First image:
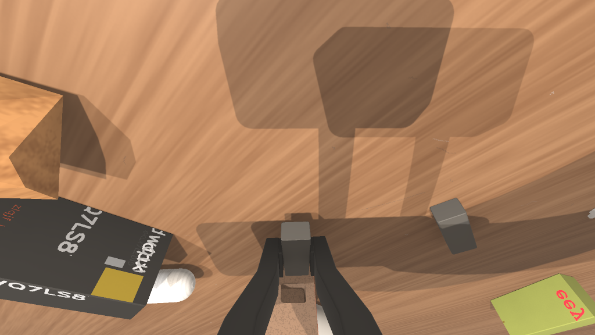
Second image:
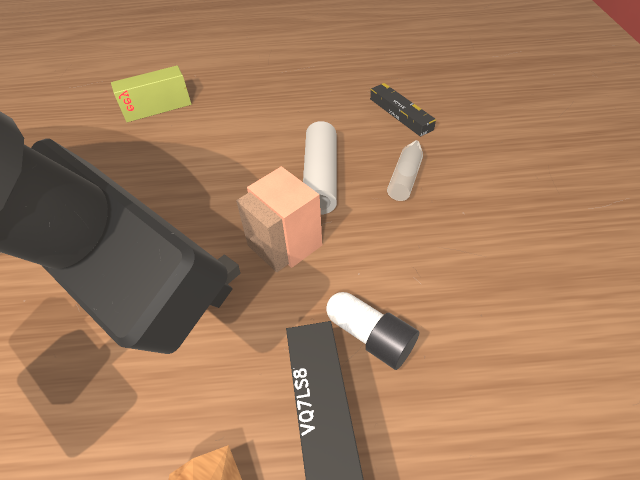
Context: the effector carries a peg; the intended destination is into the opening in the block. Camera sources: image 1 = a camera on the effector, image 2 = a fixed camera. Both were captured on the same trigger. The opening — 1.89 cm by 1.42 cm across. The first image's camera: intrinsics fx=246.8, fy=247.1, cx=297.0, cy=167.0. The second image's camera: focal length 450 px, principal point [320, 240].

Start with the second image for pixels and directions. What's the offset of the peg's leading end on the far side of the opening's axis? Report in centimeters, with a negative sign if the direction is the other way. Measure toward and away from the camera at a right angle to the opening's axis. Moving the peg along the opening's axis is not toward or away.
0.66

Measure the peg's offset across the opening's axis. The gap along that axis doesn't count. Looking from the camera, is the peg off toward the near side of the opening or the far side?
Far side

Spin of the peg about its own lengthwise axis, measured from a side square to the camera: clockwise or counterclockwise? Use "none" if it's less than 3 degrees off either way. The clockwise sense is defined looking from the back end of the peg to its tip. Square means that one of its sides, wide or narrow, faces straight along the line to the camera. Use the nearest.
Counterclockwise

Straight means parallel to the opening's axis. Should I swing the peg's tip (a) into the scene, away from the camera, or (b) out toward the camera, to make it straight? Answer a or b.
b

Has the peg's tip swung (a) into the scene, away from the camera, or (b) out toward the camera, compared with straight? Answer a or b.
a
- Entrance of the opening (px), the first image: [293, 292]
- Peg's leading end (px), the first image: [296, 267]
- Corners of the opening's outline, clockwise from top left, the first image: [280, 282], [305, 283], [306, 303], [280, 302]
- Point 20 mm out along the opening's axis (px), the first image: [296, 281]
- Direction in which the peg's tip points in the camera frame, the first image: [0.01, 0.71, 0.71]
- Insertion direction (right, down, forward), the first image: [-0.11, 0.73, 0.67]
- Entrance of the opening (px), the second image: [255, 240]
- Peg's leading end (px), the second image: [232, 263]
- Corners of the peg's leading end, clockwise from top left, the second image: [224, 253], [238, 264], [241, 274], [226, 263]
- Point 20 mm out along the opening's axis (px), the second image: [234, 254]
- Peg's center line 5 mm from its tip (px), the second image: [227, 267]
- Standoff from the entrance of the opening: 2.39 cm
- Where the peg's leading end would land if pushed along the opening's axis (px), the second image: [257, 247]
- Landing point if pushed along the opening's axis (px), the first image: [293, 281]
